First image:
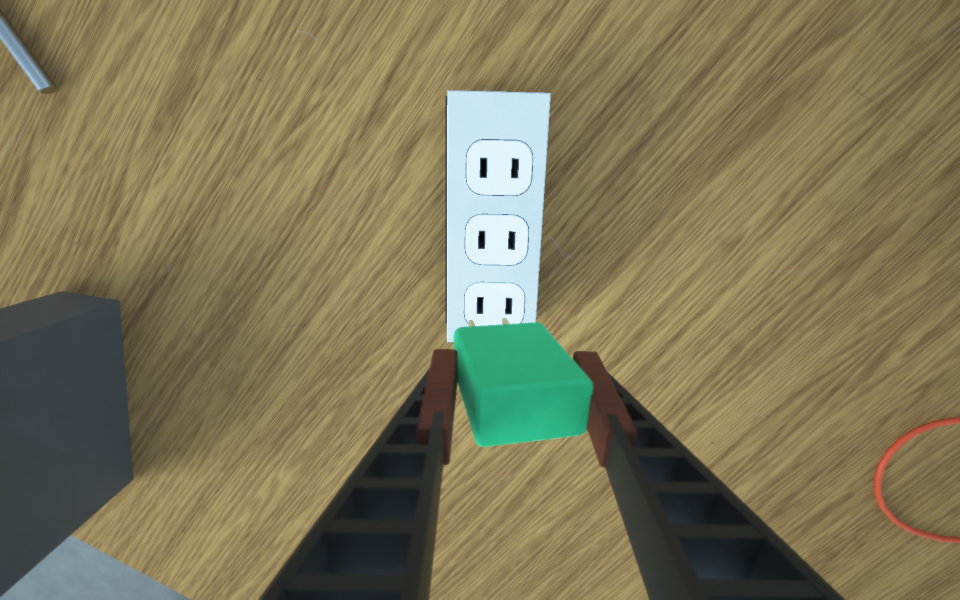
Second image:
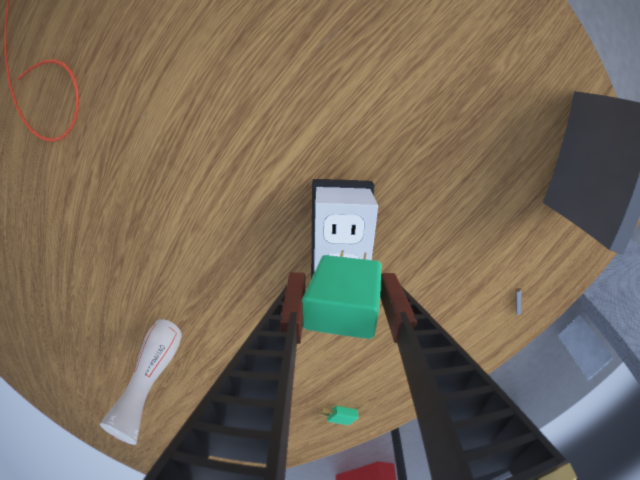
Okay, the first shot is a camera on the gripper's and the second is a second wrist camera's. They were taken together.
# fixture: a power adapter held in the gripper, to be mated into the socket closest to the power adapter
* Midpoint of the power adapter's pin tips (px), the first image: (487,326)
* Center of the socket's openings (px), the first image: (494,305)
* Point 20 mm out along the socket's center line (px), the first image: (495,320)
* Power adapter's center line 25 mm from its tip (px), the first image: (504,357)
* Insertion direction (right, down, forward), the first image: [0.00, -0.29, 0.96]
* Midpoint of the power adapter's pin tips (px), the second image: (353,255)
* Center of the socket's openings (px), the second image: (343,229)
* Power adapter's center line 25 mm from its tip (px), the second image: (348,279)
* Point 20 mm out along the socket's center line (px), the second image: (346,244)
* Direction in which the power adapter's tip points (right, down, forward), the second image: [0.21, -0.41, 0.89]
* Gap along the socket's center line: 30.7 mm
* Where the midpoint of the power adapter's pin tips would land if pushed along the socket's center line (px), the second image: (349,231)
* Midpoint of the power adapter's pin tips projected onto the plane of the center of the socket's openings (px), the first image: (486,302)

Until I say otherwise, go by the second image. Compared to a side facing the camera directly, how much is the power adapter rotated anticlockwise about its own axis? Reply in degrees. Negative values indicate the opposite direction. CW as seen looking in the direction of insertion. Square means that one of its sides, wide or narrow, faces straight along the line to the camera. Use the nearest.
+7

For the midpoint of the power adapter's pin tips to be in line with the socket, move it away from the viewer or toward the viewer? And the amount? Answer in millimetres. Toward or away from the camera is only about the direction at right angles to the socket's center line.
2.3 mm toward

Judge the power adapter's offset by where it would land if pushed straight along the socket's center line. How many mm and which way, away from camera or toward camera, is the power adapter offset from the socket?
2.3 mm away from the camera.

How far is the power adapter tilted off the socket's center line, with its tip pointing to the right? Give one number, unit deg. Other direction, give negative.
+11

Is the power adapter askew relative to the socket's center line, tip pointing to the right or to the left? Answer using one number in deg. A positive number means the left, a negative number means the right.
-11

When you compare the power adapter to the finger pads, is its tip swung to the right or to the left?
Right

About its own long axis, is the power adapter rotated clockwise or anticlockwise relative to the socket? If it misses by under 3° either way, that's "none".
none

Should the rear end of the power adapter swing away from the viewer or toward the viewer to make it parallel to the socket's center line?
Away

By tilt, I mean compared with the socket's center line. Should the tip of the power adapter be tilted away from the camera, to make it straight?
No

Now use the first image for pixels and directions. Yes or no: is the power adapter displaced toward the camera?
Yes

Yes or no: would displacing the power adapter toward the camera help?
No
